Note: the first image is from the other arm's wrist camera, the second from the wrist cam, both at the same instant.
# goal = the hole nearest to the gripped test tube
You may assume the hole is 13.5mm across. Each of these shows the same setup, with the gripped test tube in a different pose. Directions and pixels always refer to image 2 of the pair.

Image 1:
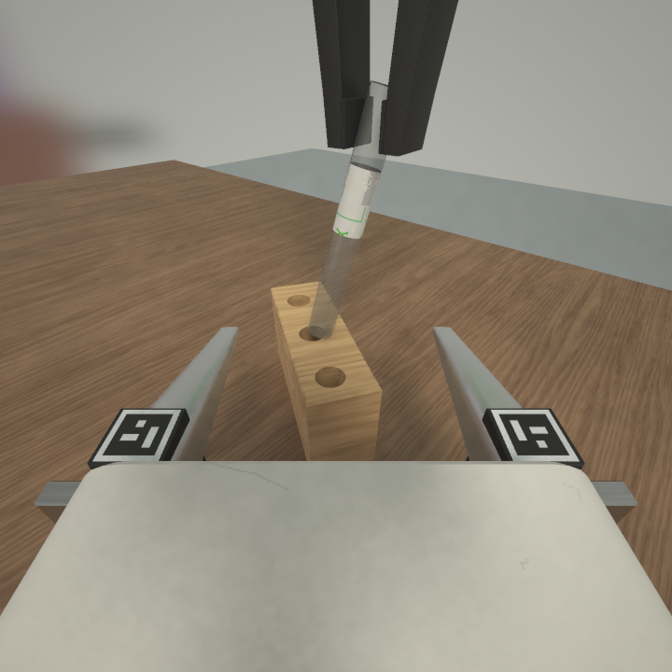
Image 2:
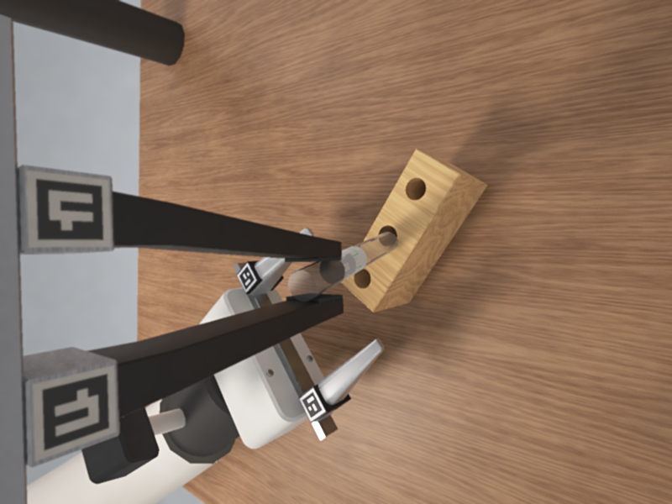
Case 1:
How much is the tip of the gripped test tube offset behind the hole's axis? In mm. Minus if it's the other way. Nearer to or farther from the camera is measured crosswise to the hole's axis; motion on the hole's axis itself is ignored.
-1.7
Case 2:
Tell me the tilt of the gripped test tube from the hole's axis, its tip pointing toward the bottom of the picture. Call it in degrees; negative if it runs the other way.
-9.4
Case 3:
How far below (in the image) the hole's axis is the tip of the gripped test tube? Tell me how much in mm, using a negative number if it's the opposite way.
+3.6
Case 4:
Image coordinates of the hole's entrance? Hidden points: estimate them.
(387, 235)
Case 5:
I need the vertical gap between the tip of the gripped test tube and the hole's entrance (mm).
1.6

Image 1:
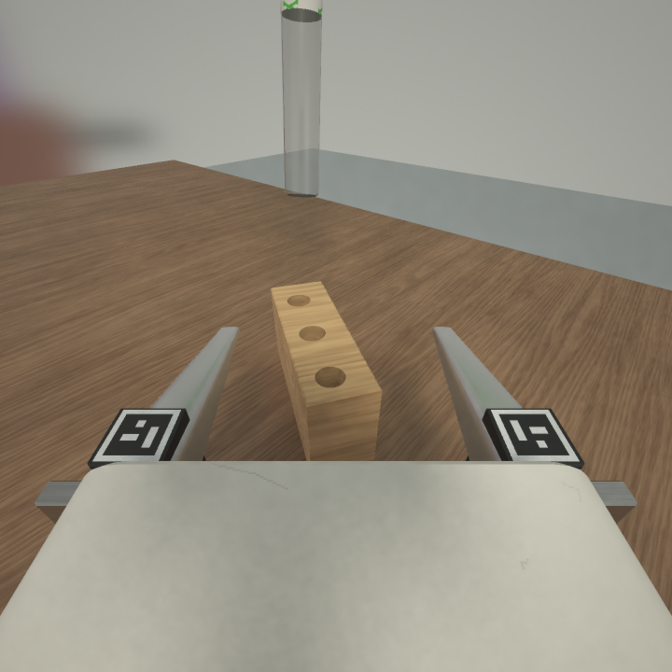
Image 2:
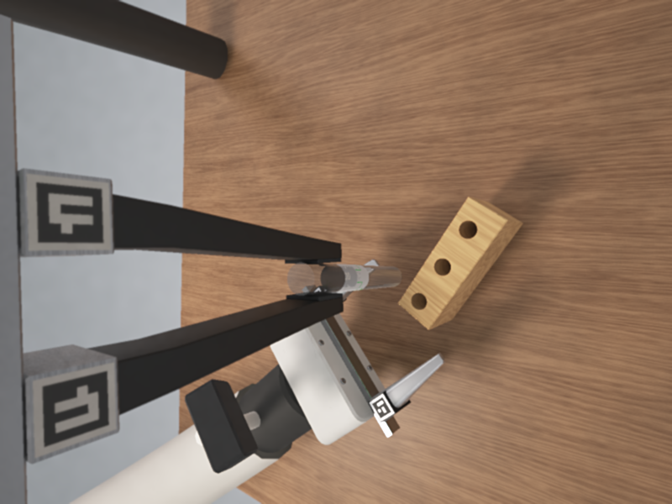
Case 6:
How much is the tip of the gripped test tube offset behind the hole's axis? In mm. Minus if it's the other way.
+5.7
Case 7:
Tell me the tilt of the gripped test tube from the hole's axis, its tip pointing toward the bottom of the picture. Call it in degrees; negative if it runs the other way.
+2.3
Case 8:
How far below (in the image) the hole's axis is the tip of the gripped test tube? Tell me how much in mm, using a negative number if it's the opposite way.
+2.0
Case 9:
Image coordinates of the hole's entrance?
(442, 267)
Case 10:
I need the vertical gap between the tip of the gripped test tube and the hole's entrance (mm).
68.8

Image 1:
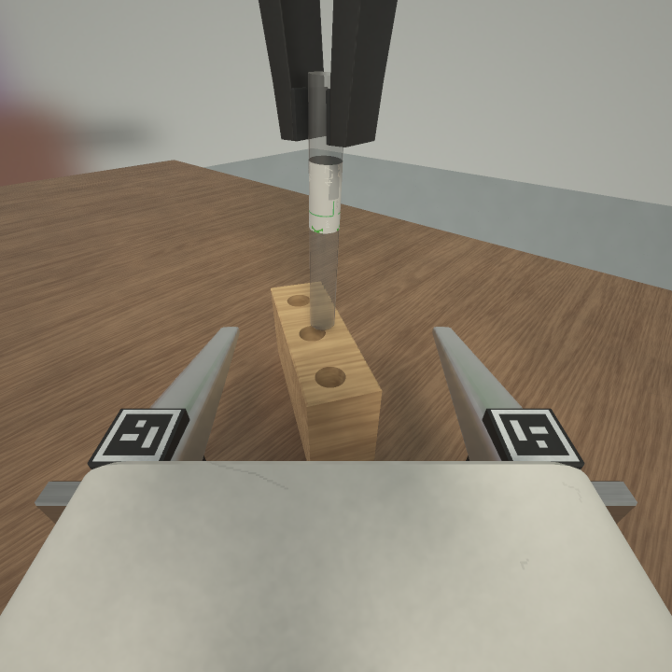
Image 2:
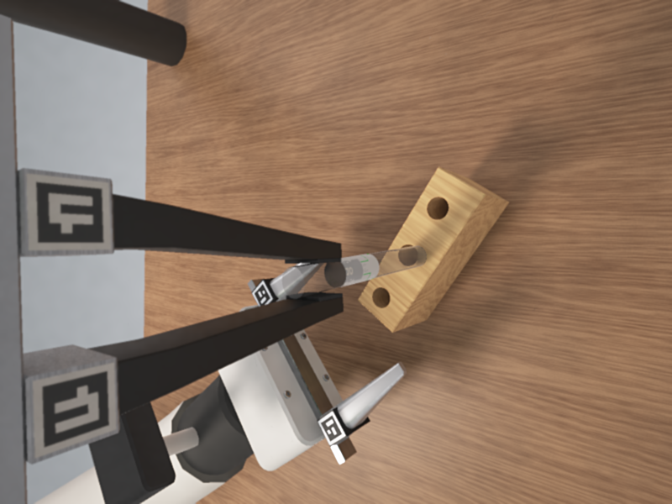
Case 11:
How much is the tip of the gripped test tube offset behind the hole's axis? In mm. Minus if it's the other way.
-7.5
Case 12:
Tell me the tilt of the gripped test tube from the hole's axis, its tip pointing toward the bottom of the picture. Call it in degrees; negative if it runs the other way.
-4.2
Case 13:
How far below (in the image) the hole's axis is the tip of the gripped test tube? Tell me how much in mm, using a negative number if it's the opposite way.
+0.8
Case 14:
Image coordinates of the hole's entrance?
(407, 255)
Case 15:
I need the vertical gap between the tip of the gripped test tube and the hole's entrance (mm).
2.1

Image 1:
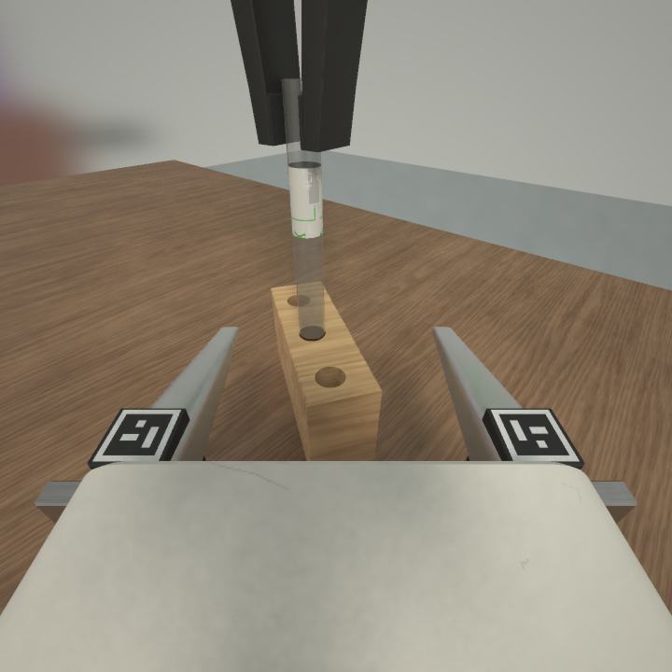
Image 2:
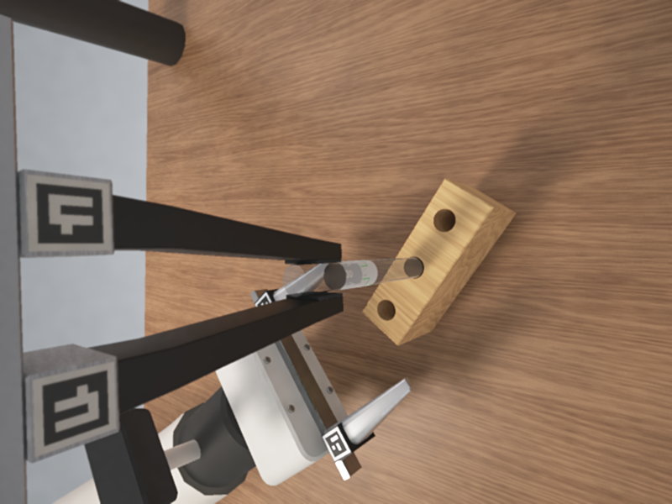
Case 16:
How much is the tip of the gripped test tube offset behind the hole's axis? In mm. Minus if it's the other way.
0.0
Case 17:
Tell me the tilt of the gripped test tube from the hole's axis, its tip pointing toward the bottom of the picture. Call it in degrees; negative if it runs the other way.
0.0
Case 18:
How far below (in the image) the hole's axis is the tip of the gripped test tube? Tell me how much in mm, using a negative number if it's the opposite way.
0.0
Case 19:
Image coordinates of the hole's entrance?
(413, 267)
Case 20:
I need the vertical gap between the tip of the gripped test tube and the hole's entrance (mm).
0.1
